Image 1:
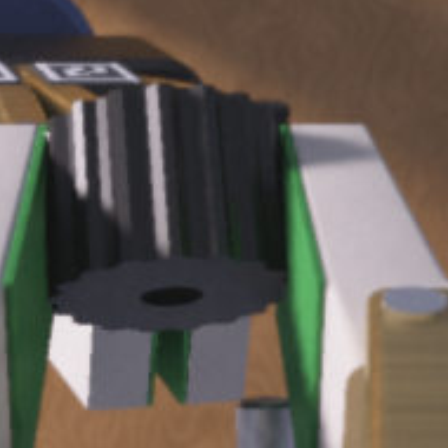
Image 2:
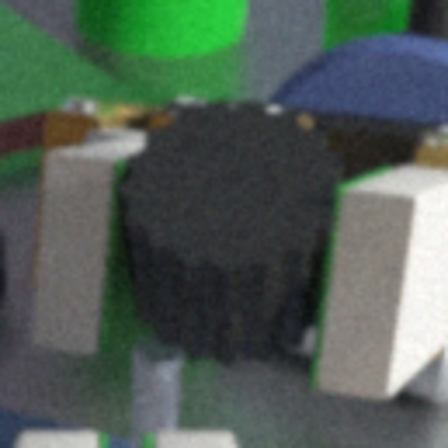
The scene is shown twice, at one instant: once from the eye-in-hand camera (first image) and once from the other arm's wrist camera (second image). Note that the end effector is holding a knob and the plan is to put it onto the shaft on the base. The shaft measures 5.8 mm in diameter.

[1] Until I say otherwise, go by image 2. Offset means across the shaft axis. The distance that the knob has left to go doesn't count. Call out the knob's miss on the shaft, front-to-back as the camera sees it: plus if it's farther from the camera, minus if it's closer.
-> -2 mm
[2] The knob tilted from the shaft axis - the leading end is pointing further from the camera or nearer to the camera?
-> further
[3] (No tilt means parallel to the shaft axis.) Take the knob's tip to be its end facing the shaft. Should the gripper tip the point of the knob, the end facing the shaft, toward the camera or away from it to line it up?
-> Toward the camera
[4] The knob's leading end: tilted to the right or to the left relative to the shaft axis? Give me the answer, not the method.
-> right
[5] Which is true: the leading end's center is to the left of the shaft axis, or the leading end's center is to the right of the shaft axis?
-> right
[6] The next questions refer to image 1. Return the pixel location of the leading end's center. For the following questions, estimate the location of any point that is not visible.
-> [171, 296]
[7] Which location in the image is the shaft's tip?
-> [265, 399]
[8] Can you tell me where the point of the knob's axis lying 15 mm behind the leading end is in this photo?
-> [161, 153]
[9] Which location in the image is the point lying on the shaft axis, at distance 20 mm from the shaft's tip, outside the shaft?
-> [258, 192]
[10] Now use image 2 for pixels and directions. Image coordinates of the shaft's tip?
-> [158, 346]
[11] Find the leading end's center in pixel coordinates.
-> [232, 283]
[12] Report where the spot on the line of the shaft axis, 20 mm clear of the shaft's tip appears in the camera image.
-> [163, 195]
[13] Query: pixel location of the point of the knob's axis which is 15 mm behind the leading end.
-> [232, 194]
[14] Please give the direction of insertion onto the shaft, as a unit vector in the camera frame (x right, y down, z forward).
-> [-0.02, 0.77, 0.64]
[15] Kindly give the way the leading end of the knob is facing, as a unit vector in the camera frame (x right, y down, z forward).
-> [0.06, 0.49, 0.87]
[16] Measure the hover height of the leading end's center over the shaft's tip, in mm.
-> 10 mm
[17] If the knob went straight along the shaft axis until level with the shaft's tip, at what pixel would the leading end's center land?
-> [227, 359]
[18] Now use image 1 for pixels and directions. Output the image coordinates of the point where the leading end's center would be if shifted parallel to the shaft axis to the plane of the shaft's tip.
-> [175, 403]
